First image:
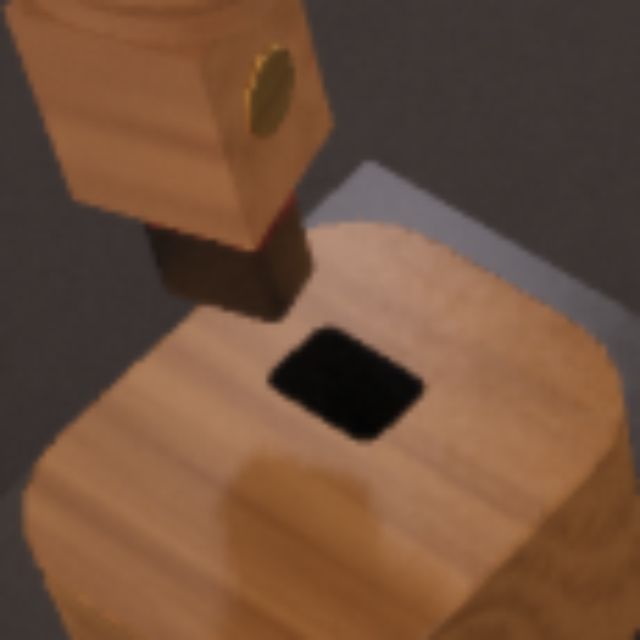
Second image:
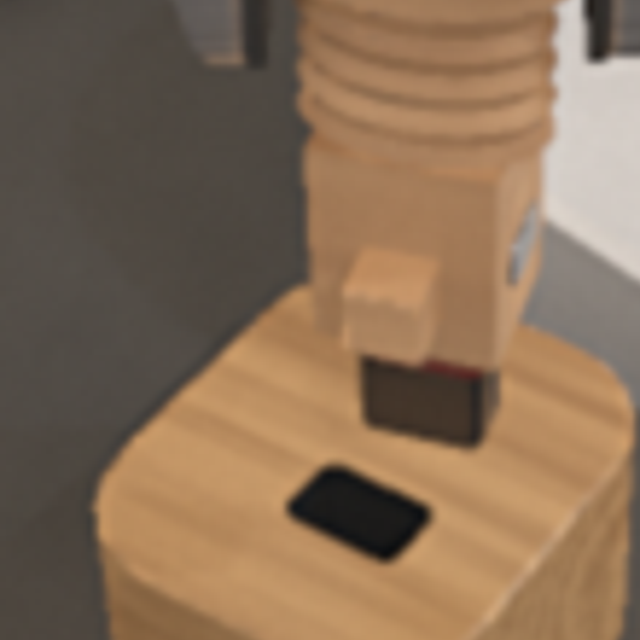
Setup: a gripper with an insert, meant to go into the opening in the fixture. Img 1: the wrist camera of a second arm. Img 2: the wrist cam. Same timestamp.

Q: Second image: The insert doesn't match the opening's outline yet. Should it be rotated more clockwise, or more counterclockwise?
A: It should be rotated more clockwise.
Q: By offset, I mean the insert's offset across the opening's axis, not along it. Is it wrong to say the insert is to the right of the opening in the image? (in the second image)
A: No
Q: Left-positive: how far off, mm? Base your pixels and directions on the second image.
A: -4.7 mm
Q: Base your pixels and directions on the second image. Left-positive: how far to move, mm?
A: 4.7 mm
